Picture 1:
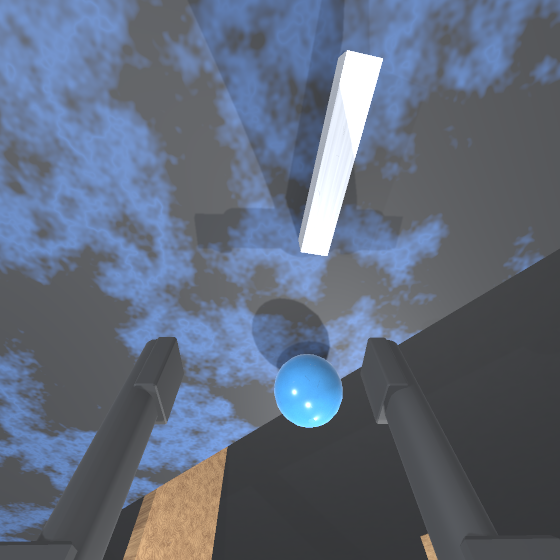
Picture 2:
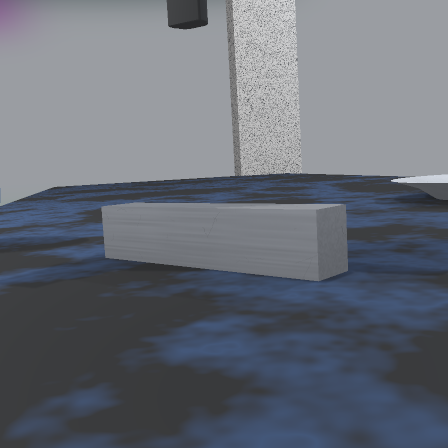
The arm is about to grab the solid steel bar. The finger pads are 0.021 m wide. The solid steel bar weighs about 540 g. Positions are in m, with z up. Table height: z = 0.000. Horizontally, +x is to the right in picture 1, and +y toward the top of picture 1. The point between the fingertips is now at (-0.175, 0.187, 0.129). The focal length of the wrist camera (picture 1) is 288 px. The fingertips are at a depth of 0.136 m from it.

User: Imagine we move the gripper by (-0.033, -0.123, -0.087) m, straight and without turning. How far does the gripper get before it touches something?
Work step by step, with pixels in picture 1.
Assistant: Path of the gripper's tip: (272, 356) to (240, 384)
Height above the table: 0.129 m to 0.042 m
After 0.131 m, a finger hits the ball at (302, 391).
Answer: About 0.131 m

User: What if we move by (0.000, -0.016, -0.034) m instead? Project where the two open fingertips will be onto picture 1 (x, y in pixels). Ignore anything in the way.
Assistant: (201, 333) and (344, 334)

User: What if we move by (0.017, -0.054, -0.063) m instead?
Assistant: (239, 346) and (353, 347)

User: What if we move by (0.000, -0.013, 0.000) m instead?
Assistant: (185, 375) and (359, 375)

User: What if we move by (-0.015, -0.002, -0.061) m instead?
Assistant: (185, 290) and (316, 291)

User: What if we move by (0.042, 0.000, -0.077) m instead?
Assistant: (271, 275) and (393, 276)

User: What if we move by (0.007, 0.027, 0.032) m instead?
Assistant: (160, 367) and (420, 367)

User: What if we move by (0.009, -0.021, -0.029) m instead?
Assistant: (216, 345) and (360, 346)

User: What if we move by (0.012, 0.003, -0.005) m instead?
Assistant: (206, 343) and (385, 343)
